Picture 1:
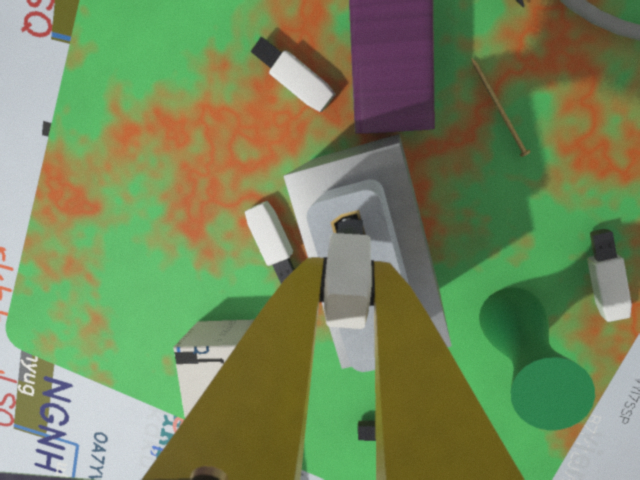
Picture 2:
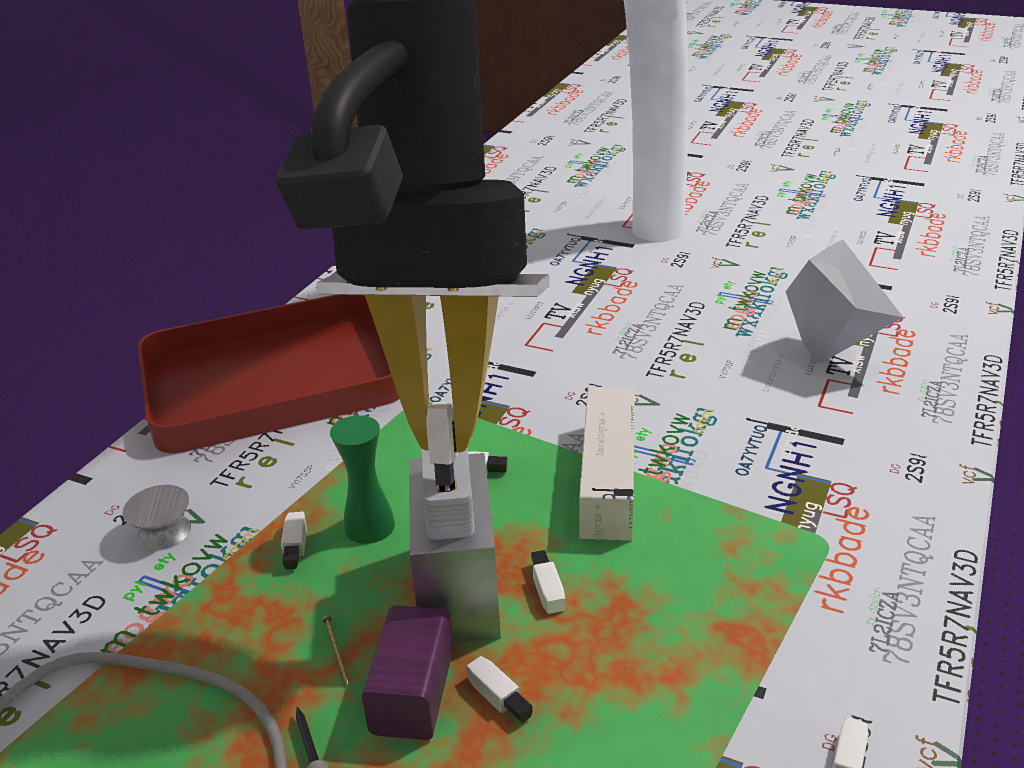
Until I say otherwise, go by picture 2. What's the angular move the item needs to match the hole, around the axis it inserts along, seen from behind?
20 degrees counterclockwise
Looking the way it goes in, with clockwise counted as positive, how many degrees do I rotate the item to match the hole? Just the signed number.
-20
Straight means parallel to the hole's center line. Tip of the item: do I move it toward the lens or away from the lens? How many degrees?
Away from the lens, 17°
